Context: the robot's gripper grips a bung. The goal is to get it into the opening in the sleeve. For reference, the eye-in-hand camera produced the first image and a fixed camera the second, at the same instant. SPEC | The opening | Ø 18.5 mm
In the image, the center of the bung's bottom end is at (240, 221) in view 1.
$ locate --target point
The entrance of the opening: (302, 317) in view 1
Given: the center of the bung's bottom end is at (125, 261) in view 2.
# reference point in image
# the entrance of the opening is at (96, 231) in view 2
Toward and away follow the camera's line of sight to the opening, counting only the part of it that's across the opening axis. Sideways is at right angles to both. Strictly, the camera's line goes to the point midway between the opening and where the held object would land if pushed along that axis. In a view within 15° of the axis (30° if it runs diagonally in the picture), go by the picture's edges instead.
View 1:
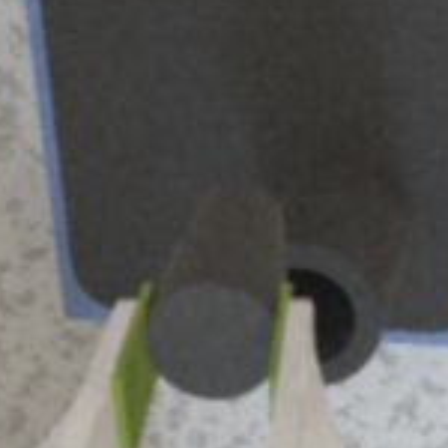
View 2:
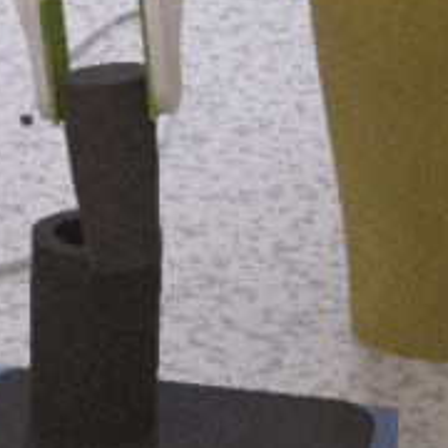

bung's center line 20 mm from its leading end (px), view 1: (227, 279)
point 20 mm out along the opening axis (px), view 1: (276, 375)
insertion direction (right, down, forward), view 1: [0.14, -0.46, 0.88]
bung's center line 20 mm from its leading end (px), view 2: (114, 164)
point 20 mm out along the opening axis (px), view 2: (98, 140)
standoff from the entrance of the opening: 1.2 mm
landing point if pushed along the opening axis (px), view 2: (124, 266)
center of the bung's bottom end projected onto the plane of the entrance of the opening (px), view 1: (242, 218)
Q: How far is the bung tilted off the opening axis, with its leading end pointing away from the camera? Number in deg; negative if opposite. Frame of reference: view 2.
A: -5
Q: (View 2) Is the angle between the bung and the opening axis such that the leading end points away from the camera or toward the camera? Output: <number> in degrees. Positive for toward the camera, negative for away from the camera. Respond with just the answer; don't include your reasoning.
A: 5
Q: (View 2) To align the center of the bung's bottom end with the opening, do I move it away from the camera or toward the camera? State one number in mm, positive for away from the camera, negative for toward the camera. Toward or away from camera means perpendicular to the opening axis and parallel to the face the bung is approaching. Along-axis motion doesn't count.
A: 19.0
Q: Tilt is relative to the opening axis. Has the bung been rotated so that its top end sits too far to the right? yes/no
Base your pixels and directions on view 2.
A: no
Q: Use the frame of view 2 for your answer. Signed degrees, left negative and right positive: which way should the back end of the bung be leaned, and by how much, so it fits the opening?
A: +7°
